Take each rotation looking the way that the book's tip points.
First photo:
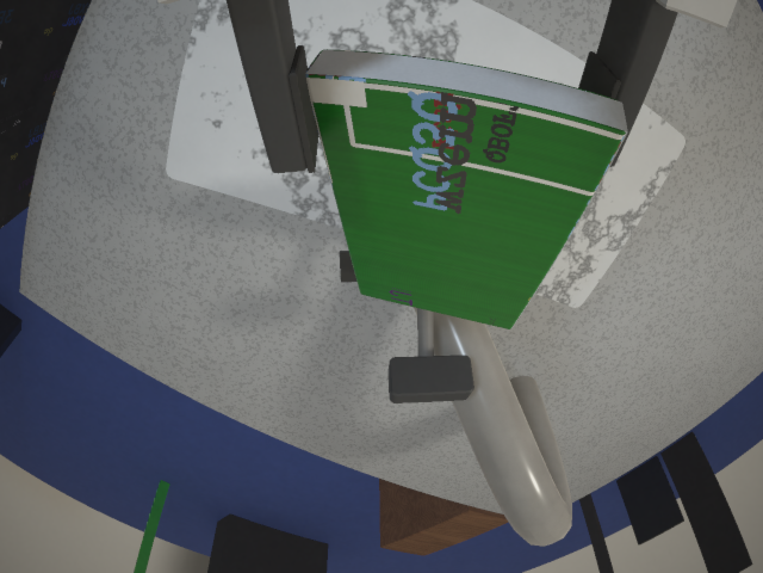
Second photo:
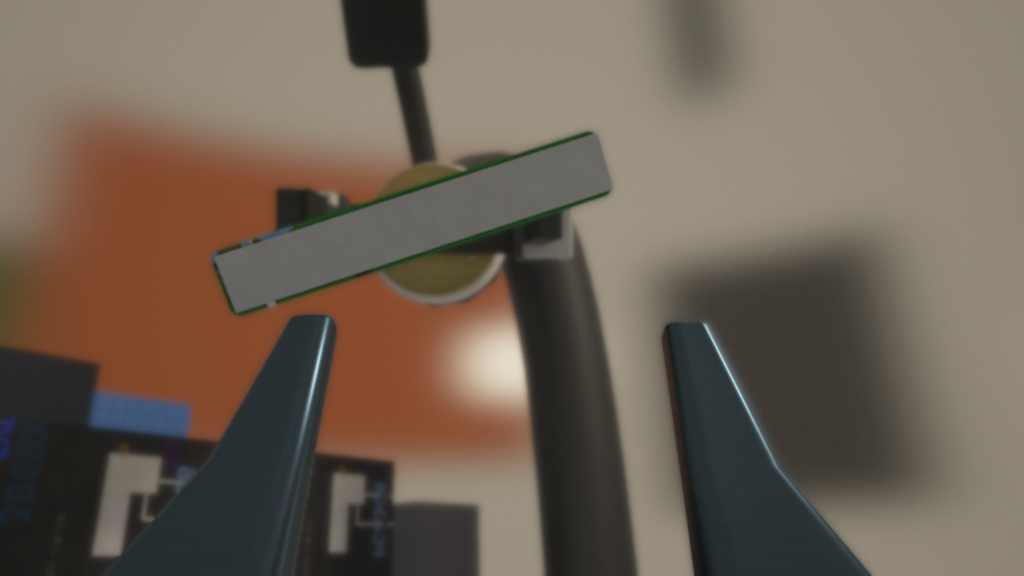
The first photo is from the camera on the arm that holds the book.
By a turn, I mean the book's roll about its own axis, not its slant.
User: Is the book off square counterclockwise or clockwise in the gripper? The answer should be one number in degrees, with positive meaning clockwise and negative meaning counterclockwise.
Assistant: +19
